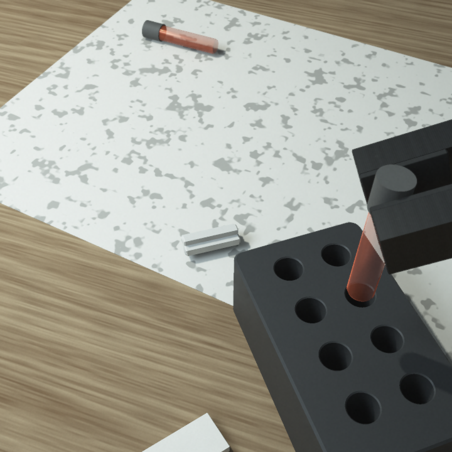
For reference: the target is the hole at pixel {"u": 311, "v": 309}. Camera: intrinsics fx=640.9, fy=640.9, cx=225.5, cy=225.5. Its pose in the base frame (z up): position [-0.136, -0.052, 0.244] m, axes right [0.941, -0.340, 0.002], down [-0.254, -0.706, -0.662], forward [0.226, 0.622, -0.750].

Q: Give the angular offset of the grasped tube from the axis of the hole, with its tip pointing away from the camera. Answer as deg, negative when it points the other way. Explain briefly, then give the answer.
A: If it were straight, the grasped tube would be seen about 37° from end-on
It's seen about 41° from end-on
Its top leans 41 - 37 = 4° away from the camera, so its tip points towards the camera
Final answer: -4

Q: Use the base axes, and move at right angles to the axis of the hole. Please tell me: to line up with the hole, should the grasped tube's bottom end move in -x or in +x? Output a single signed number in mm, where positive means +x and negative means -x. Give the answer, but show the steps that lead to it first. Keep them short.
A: Move right ≈ -15.8 mm, along [0.81, -0.59, 0.00]
Move away from the camera ≈ 6.4 mm, along [0.59, 0.81, 0.00]
x: -15.8 × 0.81 + 6.4 × 0.59 = -9.0 mm
Final answer: -9.0

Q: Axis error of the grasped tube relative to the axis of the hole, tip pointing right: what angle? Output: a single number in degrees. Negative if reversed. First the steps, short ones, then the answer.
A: Tip at x=360, y=291
50 mm back along its center line: x=394, y=183
If it were straight, that would be at x=388, y=189
The difference has a component of 5.4 px right
At about 3.57 px/mm, that's 5.4 / 3.57 = 1.5 mm
Its top leans asin(1.5 / 50) = 2° that way, so its tip points left
Final answer: -2

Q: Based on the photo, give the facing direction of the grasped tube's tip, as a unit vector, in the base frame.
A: [-0.06, -0.03, -1.00]

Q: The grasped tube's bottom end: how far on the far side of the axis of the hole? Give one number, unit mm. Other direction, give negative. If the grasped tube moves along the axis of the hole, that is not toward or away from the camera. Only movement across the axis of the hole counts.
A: -6.4

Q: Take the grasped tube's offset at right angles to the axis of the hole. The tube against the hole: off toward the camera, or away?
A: toward the camera

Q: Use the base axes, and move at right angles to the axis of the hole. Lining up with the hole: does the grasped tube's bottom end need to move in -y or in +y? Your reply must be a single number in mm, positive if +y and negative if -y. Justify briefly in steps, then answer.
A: Move right ≈ -15.8 mm, along [0.81, -0.59, 0.00]
Move away from the camera ≈ 6.4 mm, along [0.59, 0.81, 0.00]
y: -15.8 × -0.59 + 6.4 × 0.81 = 14.5 mm
Final answer: 14.5

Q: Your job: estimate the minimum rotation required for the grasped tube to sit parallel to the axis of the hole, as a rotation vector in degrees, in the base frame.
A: [2, -3, 0]

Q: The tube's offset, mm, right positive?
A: 15.8 mm

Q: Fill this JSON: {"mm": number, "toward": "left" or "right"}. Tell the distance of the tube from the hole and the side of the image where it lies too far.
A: {"mm": 15.8, "toward": "right"}

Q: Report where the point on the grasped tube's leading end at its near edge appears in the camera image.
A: x=358, y=301

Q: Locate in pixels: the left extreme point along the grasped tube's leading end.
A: x=347, y=288

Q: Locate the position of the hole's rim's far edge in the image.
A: x=314, y=297

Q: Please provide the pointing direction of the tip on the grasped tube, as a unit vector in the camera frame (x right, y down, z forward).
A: [-0.05, 0.70, 0.71]

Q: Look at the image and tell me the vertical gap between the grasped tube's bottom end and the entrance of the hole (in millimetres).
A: 27.0 mm

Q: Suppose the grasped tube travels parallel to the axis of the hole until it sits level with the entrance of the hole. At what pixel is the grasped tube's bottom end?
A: x=348, y=333
